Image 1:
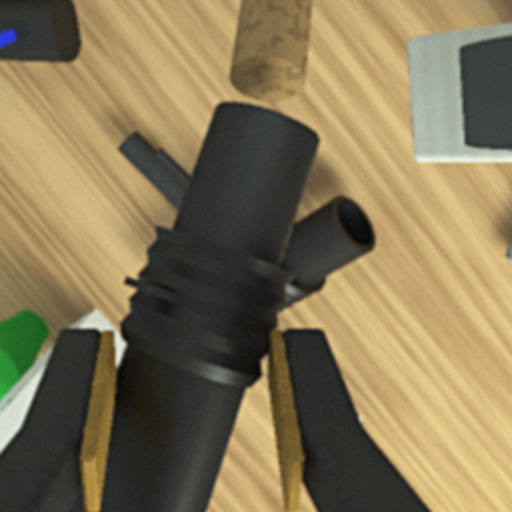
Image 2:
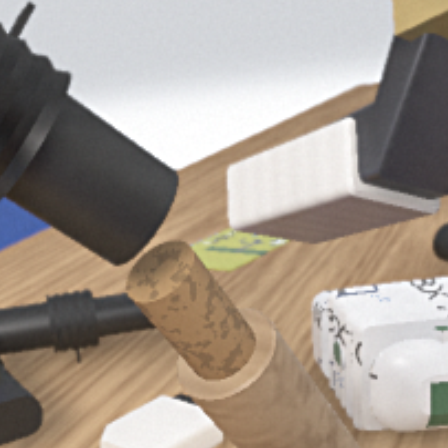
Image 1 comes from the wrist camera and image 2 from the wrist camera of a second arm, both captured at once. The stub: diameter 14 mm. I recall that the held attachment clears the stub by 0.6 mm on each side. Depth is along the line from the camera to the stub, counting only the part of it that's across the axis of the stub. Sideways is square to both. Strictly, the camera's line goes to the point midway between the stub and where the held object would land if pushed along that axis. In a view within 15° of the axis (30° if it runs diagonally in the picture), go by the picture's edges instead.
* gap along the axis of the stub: 11.3 mm
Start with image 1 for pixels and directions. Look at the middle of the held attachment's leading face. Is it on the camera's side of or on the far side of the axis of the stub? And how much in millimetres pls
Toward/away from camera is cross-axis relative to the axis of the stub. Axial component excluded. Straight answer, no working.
camera's side, 3.6 mm
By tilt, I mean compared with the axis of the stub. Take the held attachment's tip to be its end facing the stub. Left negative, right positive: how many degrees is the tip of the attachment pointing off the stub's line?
12°
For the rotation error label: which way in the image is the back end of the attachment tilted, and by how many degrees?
Left, 12°
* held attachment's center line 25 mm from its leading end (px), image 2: [15, 132]
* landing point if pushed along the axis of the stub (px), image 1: [274, 69]
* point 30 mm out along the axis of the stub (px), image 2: [59, 146]
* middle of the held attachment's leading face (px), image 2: [144, 217]
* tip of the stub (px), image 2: [159, 270]
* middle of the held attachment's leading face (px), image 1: [267, 122]
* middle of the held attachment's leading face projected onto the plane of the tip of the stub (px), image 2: [177, 261]
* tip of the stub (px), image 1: [267, 80]
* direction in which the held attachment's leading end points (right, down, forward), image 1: [0.33, -0.93, 0.18]
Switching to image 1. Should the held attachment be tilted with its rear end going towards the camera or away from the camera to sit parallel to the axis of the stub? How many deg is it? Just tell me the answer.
towards, 19°
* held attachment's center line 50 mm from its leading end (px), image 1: [167, 415]
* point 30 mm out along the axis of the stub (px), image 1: [248, 230]
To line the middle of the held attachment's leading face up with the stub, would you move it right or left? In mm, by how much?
left, 1.0 mm
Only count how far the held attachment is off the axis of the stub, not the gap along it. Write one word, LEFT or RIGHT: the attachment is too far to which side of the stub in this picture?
RIGHT
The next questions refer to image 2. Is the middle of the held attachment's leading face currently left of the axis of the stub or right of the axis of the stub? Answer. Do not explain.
right
